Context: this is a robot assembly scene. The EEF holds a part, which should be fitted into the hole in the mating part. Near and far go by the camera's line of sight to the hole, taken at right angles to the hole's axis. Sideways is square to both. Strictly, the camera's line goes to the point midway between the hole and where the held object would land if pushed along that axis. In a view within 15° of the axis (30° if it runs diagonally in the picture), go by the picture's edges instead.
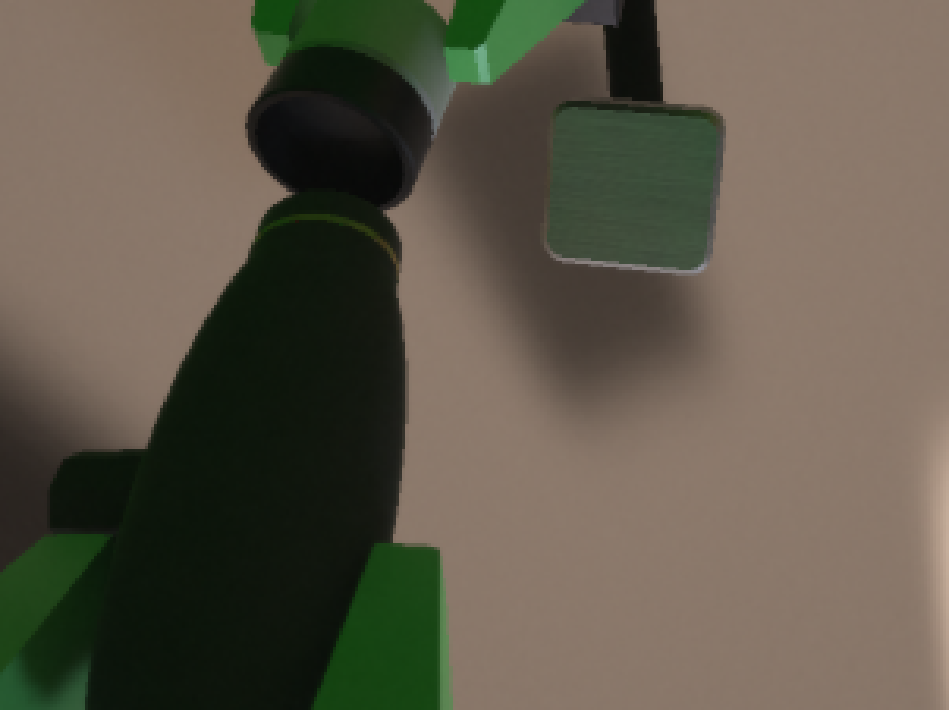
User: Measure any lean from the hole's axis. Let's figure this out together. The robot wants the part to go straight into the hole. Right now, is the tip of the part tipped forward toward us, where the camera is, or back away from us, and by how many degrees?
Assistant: Back away from us, 12 degrees.
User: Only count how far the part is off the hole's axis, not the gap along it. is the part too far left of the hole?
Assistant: no
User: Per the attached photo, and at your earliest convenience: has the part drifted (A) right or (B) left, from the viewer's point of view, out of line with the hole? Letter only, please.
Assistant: A
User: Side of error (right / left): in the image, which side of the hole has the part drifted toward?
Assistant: Right
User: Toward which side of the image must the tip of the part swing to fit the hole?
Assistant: Right
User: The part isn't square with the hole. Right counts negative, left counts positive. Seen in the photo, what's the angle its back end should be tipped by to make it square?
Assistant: 8°
